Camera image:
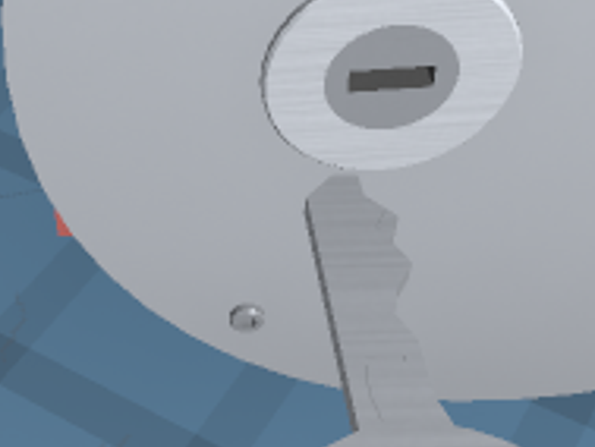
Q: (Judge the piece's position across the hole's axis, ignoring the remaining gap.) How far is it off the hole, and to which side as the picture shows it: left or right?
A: 7.3 mm to the left

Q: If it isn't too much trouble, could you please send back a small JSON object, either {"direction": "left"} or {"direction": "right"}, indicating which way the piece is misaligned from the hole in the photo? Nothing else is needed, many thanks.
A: {"direction": "left"}

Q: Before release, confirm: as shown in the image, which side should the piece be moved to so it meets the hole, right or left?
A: Right

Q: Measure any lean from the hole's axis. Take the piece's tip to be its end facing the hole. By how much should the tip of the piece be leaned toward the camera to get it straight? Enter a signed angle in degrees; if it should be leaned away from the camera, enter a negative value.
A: 2°

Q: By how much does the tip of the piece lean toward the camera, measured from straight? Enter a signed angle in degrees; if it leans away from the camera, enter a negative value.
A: -2°

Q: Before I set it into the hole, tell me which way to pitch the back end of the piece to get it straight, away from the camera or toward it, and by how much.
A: Away from the camera by 2°
